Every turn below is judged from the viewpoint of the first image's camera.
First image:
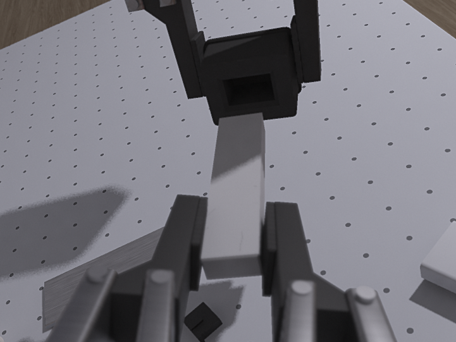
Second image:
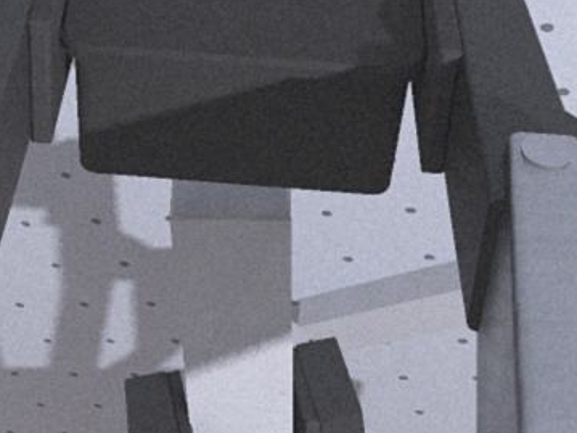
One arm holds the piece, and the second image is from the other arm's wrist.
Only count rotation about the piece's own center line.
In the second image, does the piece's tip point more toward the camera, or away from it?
Toward
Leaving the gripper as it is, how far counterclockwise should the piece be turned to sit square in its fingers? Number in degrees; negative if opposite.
-14
